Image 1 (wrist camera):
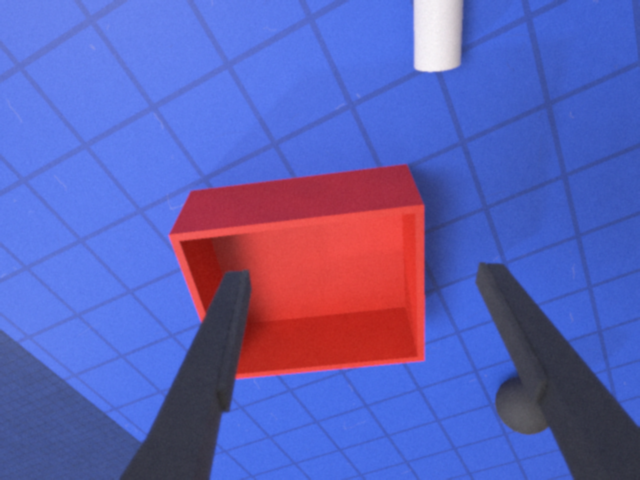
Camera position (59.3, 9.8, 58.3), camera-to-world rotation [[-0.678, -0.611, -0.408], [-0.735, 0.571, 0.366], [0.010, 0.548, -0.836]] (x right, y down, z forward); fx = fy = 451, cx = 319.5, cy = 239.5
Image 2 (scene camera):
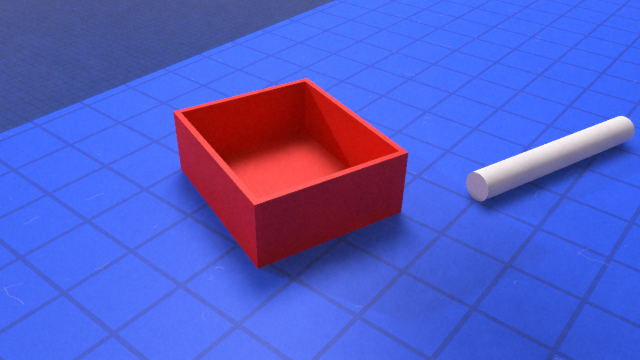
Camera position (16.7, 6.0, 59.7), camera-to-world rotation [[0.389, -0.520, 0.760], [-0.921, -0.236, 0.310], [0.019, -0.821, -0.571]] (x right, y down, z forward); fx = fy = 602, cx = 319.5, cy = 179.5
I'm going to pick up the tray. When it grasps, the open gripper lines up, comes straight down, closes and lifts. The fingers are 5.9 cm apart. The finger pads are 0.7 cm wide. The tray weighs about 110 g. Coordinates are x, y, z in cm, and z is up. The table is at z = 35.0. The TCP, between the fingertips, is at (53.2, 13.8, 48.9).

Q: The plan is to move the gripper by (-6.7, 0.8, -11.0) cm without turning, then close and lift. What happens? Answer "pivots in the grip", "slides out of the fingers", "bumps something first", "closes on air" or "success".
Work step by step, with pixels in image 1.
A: Open fingertips: (357, 231) and (468, 228)
Their height above the table: 3.0 cm
Way in: clear.
The fingers overlap it by 1.7 cm from their tips.
Width at the pads: 0.4 cm
Once gripped, the pads press on it head-on.
Weight: about 110 g
Center of mass: (310, 270), 6.6 cm horizontally from the middle of where it's gripped
The pads can hold that.
Answer: success
